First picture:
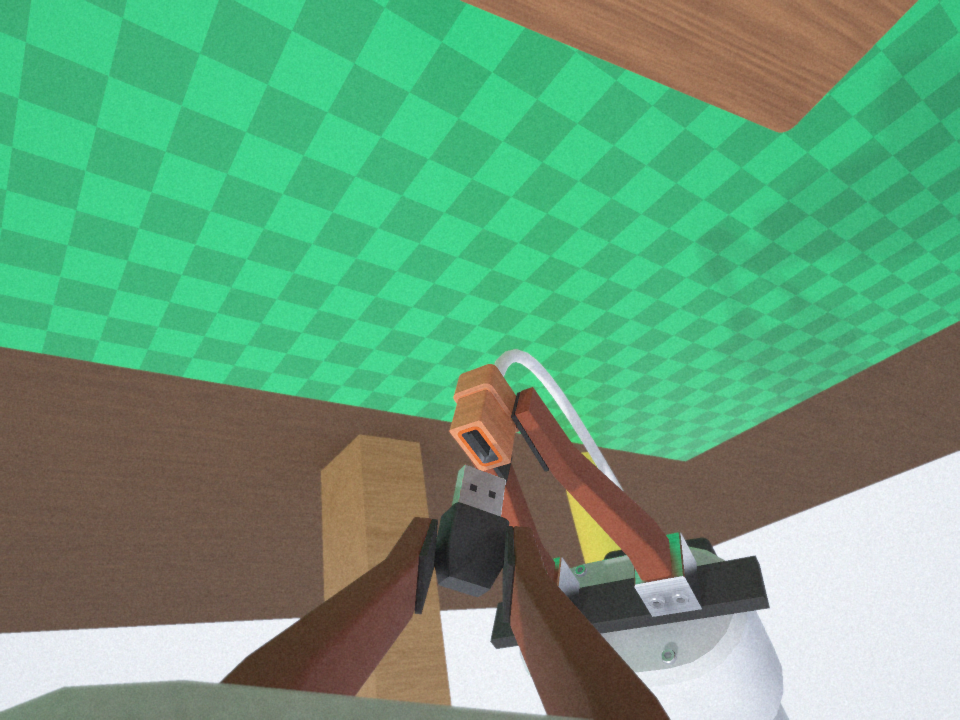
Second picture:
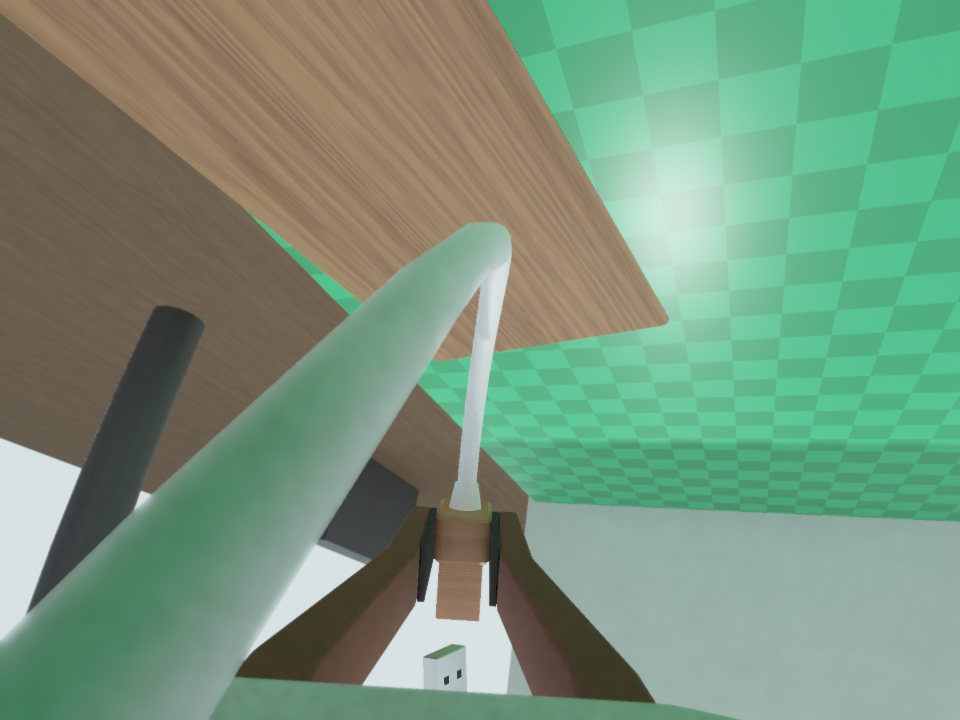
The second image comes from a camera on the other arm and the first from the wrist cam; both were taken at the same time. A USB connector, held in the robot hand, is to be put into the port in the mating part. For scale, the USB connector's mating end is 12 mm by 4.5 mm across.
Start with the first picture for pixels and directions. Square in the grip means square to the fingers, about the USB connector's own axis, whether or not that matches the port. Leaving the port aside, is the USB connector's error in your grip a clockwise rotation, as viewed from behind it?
Yes
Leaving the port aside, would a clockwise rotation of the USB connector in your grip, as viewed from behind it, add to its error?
Yes
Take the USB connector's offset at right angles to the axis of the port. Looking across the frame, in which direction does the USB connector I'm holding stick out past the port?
To the right.
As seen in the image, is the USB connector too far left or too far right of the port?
Too far right
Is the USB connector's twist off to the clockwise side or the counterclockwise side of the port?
counterclockwise
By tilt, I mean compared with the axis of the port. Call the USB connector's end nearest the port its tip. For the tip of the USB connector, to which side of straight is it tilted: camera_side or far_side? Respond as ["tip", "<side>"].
["tip", "camera_side"]
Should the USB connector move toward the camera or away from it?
away
